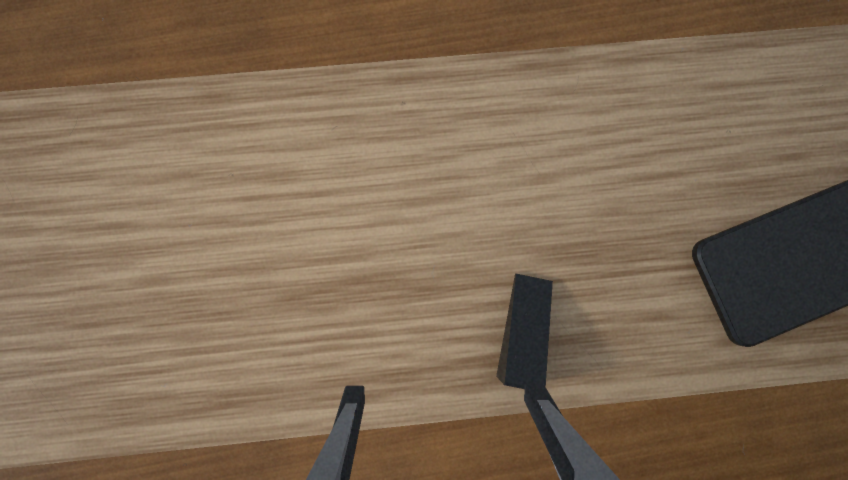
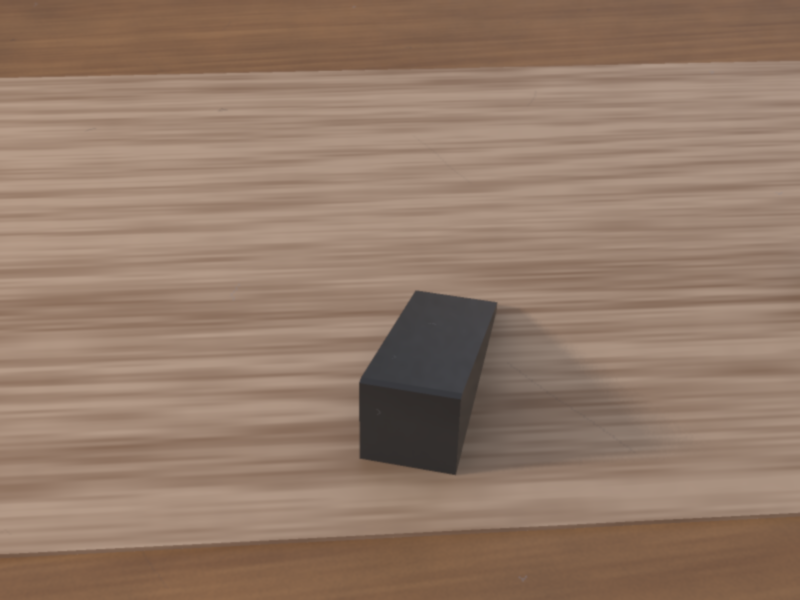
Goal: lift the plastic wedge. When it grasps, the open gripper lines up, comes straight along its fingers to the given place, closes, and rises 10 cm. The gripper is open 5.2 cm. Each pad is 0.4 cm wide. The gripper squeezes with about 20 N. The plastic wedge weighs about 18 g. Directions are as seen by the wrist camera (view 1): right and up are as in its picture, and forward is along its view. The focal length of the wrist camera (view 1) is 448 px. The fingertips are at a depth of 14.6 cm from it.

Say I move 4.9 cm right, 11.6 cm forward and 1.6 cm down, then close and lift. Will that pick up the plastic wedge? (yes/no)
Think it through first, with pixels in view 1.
Open fingertips: [475, 354] and [563, 352]
Their height above the table: 1.3 cm
Way in: clear.
The fingers overlap it by 0.9 cm from their tips.
Width at the pads: 2.4 cm
Once gripped, the pads press on it about 15° from head-on.
Weight: about 18 g
Center of mass: [525, 343]
The pads can hold that.
Answer: yes
